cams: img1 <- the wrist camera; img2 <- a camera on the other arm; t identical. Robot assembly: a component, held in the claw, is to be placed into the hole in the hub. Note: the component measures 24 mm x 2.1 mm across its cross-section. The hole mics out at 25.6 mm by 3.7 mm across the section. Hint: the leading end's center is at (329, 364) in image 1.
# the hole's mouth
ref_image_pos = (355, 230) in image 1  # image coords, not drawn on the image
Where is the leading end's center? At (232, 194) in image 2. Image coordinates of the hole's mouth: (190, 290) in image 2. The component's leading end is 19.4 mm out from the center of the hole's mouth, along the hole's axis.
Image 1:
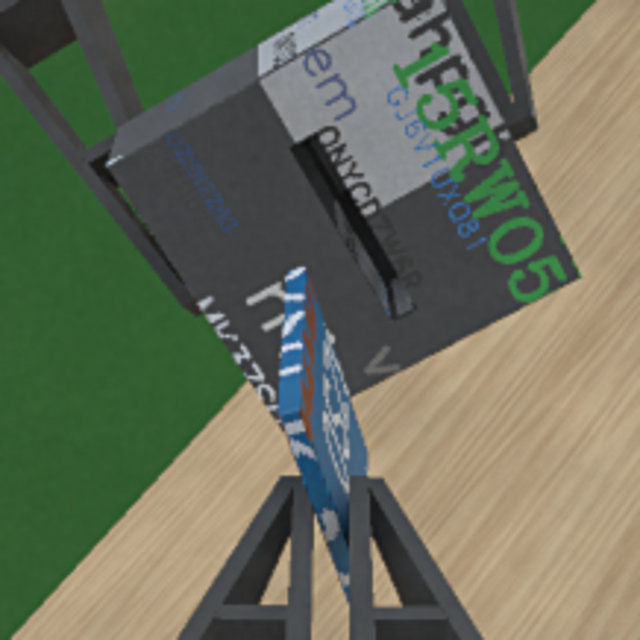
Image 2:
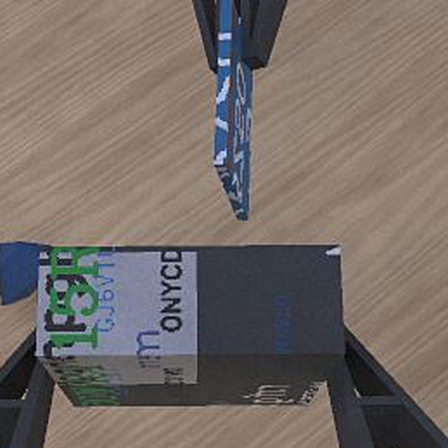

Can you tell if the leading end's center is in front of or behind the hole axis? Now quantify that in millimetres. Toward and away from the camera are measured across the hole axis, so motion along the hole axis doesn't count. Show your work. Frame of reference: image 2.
Image 2: leading end at (232, 194), hole at (190, 290)
Image 1: leading end at (329, 364), hole at (355, 230)
Let g be the gap along the axis, d the offset away from image 2's camera, and s the offset to the right in image 2
s ≈ 7.4 mm
In image 2 it looks 16.8 mm out along the axis: 0.95 g - 0.3 d + 0.01 s = 16.8
In image 1 it looks 14.0 mm out along the axis: 0.35 g + 0.89 d + 0.31 s = 14.0
Solving: g = 19.4 mm, d = 5.5 mm
Answer: 5.5 mm behind
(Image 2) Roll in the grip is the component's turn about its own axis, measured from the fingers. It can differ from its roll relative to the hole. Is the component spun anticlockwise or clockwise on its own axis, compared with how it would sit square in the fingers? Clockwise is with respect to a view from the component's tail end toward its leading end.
Anticlockwise
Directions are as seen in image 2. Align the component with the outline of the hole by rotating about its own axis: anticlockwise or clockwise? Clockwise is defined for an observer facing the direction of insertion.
Anticlockwise
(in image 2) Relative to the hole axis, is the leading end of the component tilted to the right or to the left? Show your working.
Leading end at (232, 194)
30 mm back along its center line: (237, 45)
If it were straight, that would be at (229, 44)
The difference has a component of 8.4 px to the right
At about 5.37 px/mm, that's 8.4 / 5.37 = 1.6 mm
Its tail end leans asin(1.6 / 30) = 3° that way, so its leading end points to the left
Answer: Left
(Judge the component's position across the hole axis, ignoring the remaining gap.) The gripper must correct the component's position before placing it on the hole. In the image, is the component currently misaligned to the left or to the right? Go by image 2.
To the right
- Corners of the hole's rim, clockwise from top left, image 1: (288, 147), (315, 131), (418, 309), (391, 323)
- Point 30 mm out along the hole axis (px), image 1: (370, 332)
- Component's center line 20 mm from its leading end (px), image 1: (328, 454)
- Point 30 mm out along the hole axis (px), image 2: (189, 125)
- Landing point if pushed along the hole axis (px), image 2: (234, 299)
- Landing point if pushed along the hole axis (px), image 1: (323, 297)
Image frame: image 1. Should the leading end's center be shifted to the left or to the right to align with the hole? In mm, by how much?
4.8 mm right
